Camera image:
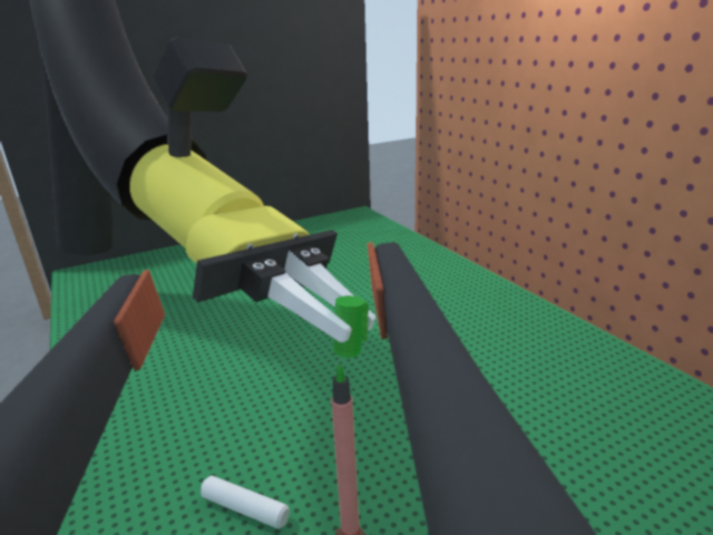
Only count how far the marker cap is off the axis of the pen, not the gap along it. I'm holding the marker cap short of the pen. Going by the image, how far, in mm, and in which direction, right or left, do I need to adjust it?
4 mm, left
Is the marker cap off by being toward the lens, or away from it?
Away from the lens, 2 mm.
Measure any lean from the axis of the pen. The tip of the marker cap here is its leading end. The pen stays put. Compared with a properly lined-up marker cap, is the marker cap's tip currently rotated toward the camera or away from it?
The tip is rotated 6° toward the camera.
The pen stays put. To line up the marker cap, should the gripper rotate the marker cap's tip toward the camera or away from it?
Rotate the tip 6° away from the camera.
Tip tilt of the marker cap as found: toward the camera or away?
As found, the tip is tilted 6° toward the camera.
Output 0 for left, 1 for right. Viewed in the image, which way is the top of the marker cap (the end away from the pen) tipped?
1
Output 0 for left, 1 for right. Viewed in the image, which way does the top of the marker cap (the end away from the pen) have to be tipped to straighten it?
0
